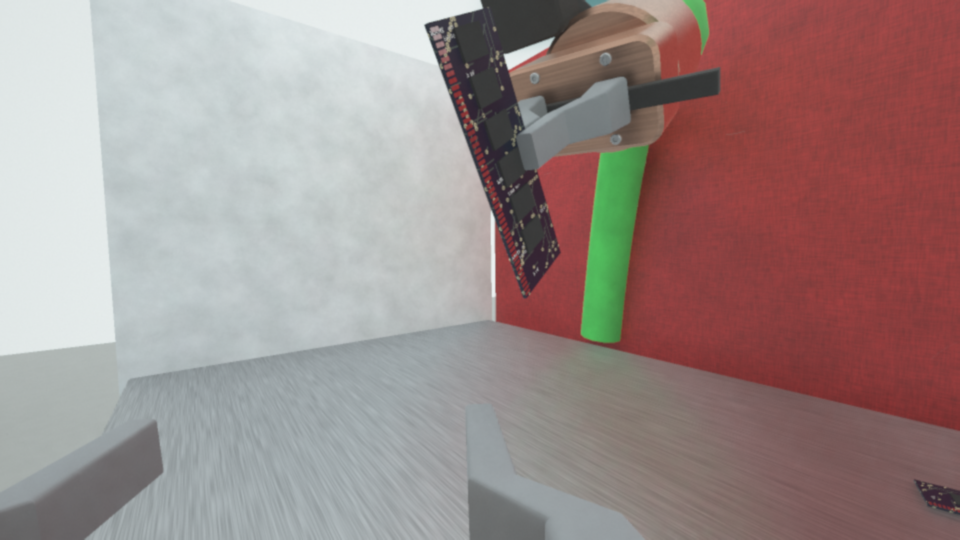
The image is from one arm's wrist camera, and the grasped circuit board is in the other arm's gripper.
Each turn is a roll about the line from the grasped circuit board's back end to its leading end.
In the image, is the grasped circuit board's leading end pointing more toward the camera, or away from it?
toward
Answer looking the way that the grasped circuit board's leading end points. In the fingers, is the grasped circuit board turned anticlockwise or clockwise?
clockwise
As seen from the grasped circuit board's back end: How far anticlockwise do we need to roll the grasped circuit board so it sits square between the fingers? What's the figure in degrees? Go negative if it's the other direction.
3
